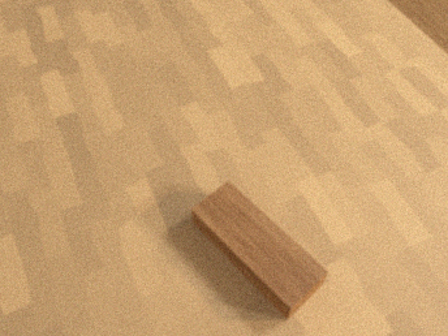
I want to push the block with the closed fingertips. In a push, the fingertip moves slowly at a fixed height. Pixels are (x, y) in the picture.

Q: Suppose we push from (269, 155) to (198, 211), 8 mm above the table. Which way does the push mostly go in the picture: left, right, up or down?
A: left

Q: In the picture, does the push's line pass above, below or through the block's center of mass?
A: Above it

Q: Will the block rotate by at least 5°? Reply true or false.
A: true
